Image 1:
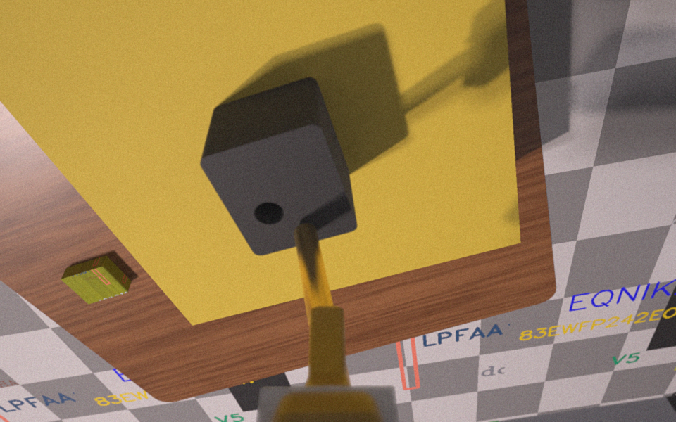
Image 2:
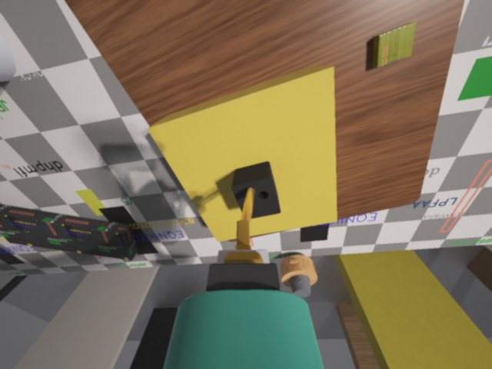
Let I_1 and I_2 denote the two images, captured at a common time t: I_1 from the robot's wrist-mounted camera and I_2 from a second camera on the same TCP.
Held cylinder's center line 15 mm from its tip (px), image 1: [311, 265]
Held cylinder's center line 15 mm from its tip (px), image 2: [248, 203]
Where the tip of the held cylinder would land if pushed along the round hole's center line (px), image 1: [304, 227]
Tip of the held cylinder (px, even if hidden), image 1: [305, 231]
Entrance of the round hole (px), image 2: [263, 195]
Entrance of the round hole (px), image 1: [269, 213]
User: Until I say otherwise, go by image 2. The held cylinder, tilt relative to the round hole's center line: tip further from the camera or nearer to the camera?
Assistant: Nearer
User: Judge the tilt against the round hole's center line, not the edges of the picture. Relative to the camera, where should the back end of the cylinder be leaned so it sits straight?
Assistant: Toward the camera
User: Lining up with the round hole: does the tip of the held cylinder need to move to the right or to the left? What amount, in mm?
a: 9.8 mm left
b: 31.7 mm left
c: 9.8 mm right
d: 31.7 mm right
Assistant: c
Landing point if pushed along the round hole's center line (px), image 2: [251, 189]
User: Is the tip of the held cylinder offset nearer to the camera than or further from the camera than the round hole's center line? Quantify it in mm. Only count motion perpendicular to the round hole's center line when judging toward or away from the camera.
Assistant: 6.6 mm nearer
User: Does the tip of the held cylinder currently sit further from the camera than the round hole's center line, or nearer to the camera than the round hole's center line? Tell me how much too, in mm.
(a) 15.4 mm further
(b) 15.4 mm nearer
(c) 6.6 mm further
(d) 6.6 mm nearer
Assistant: d
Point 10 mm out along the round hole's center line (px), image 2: [263, 203]
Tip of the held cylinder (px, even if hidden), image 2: [251, 190]
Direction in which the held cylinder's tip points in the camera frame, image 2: [0.14, -0.62, 0.77]
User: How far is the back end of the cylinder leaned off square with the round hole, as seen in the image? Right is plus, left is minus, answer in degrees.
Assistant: -6.1°
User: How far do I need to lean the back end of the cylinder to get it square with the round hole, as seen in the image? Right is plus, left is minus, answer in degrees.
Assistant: 6.1°
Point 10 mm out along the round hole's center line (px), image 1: [267, 237]
